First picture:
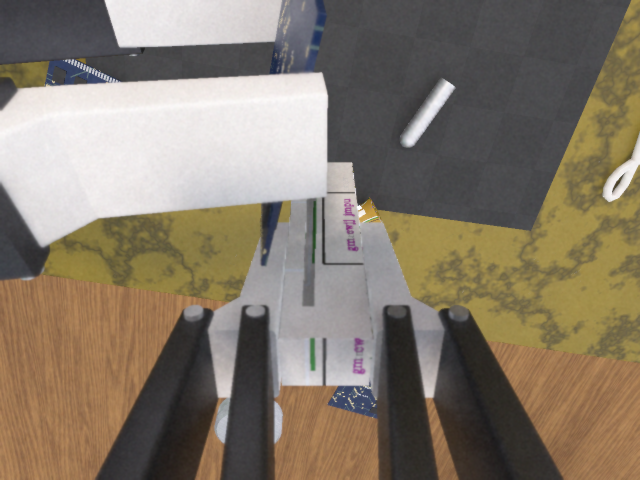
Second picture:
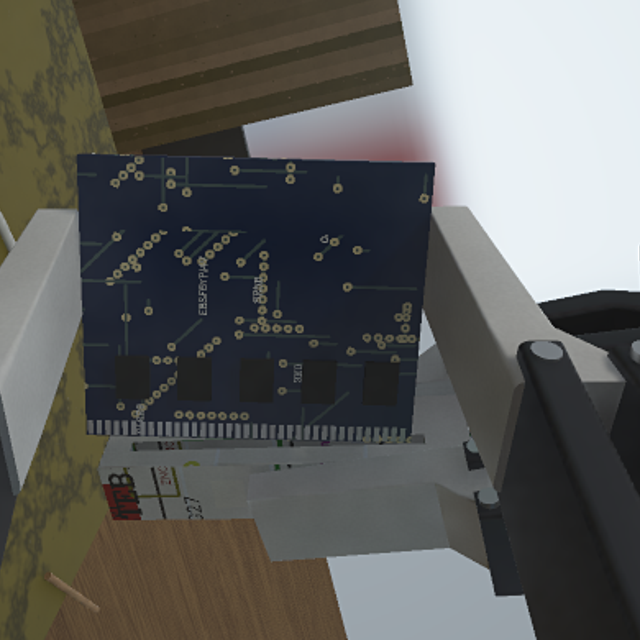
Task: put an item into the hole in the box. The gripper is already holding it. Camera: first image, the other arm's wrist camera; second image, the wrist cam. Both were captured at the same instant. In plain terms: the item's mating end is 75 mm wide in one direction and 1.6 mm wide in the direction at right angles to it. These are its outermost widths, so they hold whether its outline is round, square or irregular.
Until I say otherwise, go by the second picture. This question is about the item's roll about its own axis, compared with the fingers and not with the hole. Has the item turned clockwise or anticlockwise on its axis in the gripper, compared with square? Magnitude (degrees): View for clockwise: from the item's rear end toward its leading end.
1° clockwise

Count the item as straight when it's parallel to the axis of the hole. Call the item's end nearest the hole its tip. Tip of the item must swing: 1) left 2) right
2

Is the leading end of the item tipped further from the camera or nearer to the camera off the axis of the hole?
Nearer

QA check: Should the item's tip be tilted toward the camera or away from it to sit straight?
The tip should be tilted 12° away from the camera.

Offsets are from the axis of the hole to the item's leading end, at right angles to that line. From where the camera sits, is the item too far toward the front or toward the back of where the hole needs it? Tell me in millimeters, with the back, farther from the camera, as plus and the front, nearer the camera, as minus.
-14.3 mm

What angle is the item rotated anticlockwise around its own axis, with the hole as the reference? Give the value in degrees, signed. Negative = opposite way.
+6

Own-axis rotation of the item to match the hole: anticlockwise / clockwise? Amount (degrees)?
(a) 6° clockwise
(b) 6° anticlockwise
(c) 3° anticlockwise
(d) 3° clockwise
a

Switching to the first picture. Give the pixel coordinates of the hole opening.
(310, 224)

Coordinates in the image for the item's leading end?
(263, 179)

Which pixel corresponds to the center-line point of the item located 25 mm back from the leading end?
(276, 111)

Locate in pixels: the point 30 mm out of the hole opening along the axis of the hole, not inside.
(309, 143)

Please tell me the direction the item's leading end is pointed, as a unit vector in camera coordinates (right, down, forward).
[-0.24, 0.69, 0.68]

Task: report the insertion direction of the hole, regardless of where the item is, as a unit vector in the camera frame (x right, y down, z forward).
[0.00, 0.80, 0.60]

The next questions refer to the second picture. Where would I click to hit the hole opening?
(273, 442)

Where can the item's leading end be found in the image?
(248, 437)

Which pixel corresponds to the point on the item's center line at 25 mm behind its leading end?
(251, 337)

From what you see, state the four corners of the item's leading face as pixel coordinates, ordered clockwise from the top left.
(94, 432), (402, 440), (403, 443), (93, 435)

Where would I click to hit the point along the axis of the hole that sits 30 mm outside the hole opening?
(259, 349)

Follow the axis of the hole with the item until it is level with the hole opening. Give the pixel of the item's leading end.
(256, 487)

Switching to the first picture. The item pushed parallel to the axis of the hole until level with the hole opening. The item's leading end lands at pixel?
(267, 219)

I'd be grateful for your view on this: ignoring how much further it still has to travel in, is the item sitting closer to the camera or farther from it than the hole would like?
farther
